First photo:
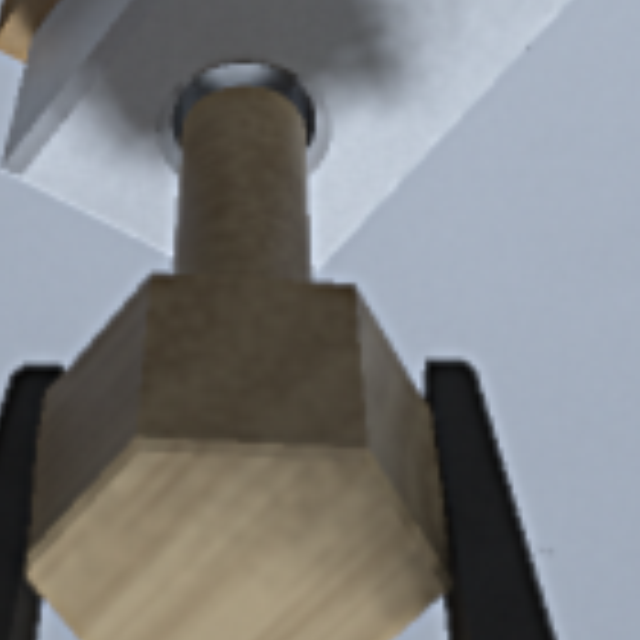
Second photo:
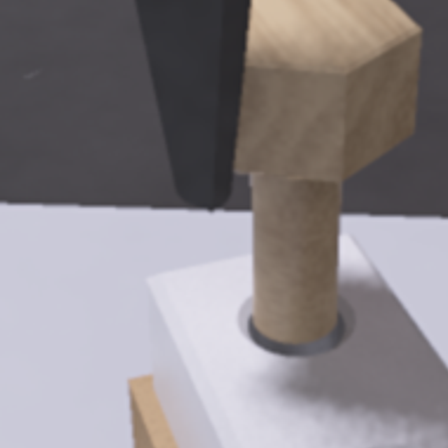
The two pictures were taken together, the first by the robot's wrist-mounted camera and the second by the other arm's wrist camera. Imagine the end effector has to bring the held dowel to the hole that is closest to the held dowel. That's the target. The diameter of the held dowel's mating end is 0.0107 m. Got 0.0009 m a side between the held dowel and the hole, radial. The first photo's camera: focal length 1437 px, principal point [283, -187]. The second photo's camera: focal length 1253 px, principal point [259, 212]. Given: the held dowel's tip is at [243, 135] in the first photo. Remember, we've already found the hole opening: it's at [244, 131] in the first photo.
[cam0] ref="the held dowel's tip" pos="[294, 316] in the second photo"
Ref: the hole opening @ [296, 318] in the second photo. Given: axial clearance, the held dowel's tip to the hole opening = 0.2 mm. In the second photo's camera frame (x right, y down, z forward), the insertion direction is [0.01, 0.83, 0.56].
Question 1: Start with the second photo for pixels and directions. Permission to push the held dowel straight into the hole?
Yes. It's lined up and straight, so guide it straight in.
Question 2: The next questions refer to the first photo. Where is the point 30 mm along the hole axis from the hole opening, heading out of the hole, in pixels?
[240, 419]
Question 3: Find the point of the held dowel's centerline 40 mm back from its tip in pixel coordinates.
[237, 559]
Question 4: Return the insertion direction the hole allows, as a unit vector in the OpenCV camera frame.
[-0.02, -0.45, 0.89]
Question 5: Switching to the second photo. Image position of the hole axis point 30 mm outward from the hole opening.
[299, 111]
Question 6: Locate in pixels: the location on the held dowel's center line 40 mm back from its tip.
[299, 29]
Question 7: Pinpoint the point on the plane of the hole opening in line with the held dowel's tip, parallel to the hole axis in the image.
[294, 317]
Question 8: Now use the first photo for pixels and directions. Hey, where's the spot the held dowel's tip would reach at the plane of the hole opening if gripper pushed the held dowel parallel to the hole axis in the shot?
[244, 134]
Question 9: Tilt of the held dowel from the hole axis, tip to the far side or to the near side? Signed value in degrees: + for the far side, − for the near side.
0
